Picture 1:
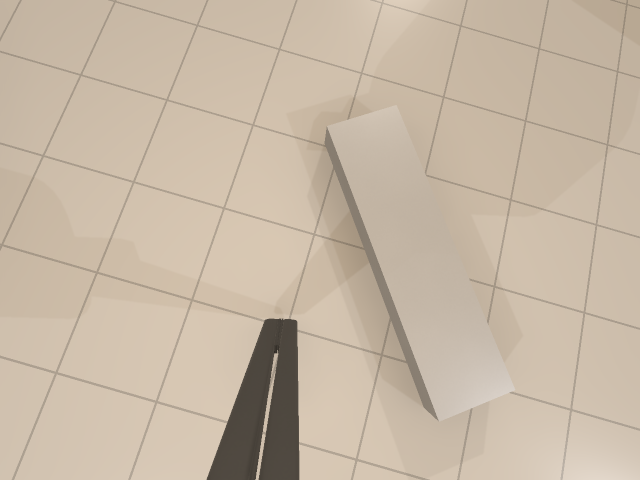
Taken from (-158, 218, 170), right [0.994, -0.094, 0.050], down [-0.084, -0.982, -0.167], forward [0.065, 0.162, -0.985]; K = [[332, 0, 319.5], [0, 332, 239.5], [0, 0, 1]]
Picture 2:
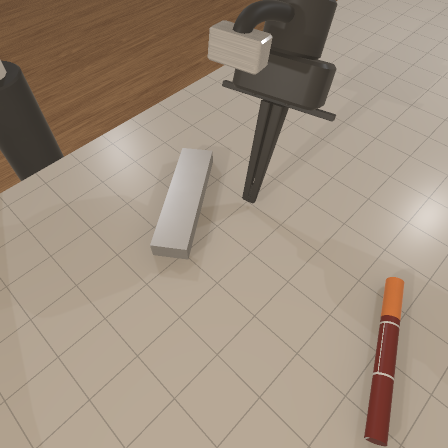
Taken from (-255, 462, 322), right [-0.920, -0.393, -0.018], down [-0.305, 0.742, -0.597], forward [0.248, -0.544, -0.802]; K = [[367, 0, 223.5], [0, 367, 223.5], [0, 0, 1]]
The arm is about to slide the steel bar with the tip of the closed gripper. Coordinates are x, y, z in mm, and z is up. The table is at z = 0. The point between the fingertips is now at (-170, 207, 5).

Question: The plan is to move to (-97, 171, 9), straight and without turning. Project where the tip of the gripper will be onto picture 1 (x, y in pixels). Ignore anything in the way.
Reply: (442, 384)

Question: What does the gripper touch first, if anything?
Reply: The steel bar
